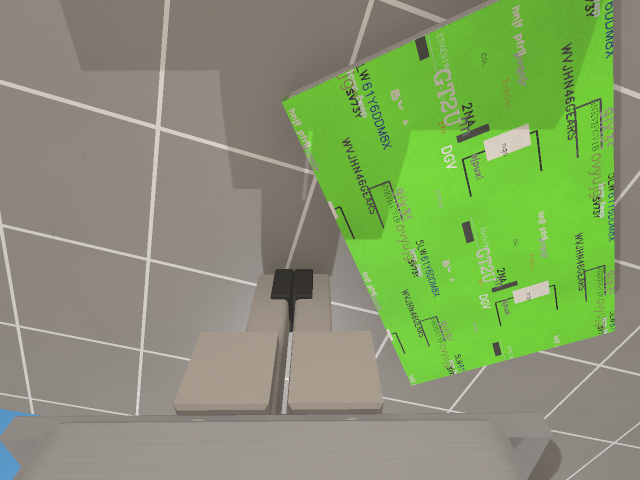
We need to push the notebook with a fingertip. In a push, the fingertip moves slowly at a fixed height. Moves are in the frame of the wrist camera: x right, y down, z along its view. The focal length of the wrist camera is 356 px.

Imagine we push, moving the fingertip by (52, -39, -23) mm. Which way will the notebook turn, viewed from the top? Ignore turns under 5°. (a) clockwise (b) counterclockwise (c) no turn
a

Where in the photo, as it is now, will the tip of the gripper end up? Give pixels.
(444, 179)

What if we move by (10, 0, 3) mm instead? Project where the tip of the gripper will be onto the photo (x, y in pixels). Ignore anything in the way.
(318, 286)

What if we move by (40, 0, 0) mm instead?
(394, 286)

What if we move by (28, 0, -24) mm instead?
(373, 296)
